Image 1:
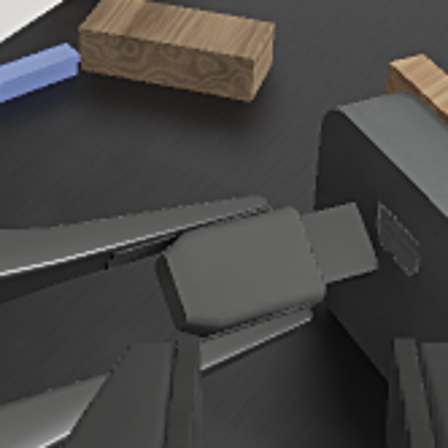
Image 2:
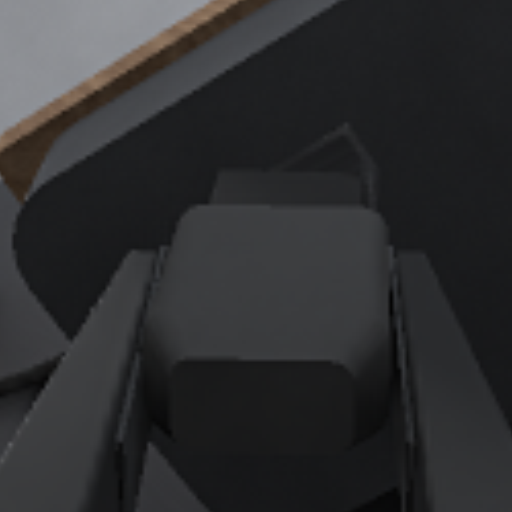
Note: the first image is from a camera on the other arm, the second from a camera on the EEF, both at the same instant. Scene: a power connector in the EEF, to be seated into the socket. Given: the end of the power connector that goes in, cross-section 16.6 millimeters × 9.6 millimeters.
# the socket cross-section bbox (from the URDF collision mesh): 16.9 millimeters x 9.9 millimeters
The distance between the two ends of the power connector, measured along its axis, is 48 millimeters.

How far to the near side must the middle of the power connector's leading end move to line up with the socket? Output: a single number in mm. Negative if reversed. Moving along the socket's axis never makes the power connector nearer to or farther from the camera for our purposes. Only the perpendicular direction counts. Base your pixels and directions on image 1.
-2.8
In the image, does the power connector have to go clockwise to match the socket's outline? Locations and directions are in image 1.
No.
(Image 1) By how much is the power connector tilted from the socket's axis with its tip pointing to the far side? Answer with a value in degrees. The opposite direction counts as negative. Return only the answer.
2
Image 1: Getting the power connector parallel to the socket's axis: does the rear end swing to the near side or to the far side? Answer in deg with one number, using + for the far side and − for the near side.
2
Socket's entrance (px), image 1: (397, 242)
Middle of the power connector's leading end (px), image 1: (360, 241)
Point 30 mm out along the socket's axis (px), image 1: (288, 277)
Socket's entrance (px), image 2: (309, 197)
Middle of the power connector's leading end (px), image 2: (290, 208)
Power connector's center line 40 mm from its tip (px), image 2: (267, 363)
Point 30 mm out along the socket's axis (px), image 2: (308, 306)
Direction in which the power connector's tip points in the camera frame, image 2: [0.03, -0.20, 0.98]
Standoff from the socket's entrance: 11.0 mm
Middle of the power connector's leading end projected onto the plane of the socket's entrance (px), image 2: (291, 174)
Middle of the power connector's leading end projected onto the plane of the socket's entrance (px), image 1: (399, 229)
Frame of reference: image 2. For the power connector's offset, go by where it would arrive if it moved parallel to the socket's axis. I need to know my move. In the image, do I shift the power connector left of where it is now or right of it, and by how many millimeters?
Right of it, 2.3 mm
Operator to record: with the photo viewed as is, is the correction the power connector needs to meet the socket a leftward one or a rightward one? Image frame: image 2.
Rightward
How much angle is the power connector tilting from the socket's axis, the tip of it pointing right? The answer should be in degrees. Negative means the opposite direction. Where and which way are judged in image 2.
2
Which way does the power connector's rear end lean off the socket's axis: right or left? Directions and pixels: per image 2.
Left
